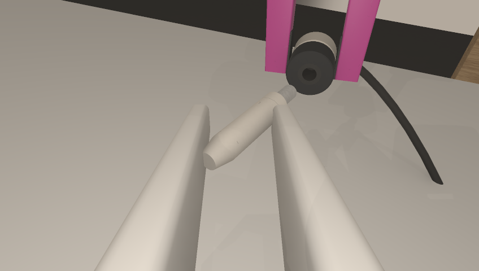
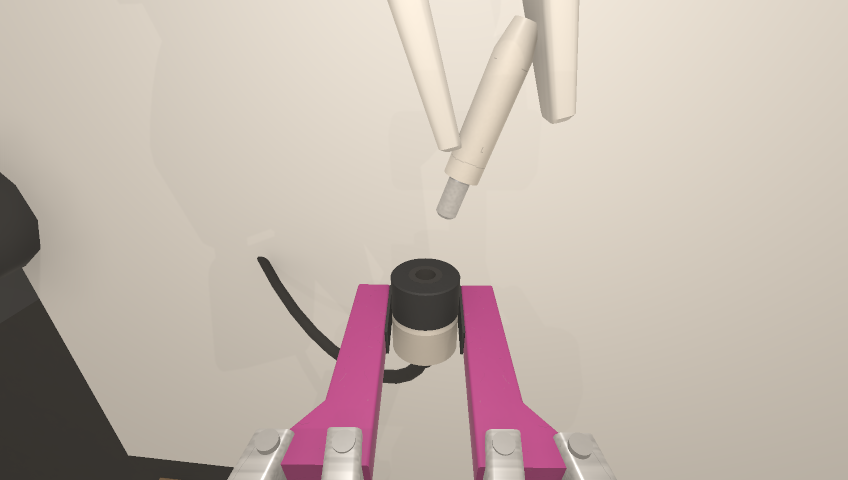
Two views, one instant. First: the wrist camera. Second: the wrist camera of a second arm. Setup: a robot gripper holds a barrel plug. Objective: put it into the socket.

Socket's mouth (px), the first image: [309, 74]
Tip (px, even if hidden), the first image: [291, 90]
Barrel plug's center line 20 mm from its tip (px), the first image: [261, 115]
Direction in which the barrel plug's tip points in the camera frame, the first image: [0.59, -0.50, 0.63]
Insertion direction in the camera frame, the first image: [0.28, -0.57, 0.78]
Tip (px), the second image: [444, 216]
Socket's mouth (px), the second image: [425, 274]
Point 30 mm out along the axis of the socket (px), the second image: [426, 172]
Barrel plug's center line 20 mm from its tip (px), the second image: [475, 143]
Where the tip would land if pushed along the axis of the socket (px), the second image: [442, 277]
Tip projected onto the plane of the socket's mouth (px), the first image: [298, 70]
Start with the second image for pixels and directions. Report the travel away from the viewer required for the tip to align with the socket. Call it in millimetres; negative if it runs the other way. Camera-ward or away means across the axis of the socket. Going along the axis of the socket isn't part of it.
1.2
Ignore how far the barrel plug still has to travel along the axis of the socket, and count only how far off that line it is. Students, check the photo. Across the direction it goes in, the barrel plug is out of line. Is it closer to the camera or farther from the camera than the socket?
Closer
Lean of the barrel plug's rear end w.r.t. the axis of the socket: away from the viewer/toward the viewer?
Away
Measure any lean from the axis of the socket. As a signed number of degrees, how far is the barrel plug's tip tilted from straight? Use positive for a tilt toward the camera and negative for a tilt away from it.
+3°
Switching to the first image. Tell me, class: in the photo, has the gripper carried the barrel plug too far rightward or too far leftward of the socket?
It has carried it too far leftward.
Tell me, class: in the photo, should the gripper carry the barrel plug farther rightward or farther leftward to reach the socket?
It should carry it farther rightward.
